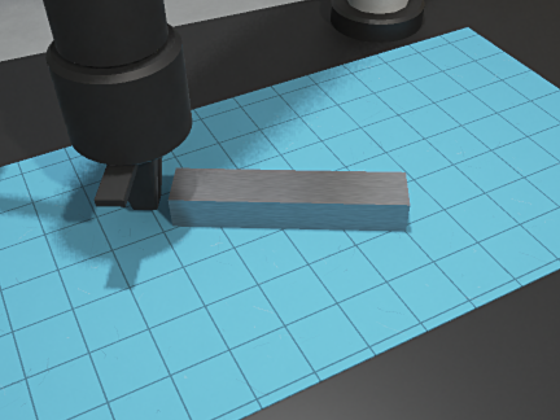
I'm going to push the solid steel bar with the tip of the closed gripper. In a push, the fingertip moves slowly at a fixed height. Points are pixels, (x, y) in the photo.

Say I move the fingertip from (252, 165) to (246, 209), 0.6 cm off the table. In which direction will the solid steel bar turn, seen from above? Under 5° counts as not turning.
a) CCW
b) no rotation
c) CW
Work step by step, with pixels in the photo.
In the photo, it goes mostly down.
The center of mass is at (289, 199). Projected to the push's height, it's at (289, 205).
The push's line passes left of the center of mass.
Pushing down, left of the center of mass, turns it counterclockwise.
Answer: a
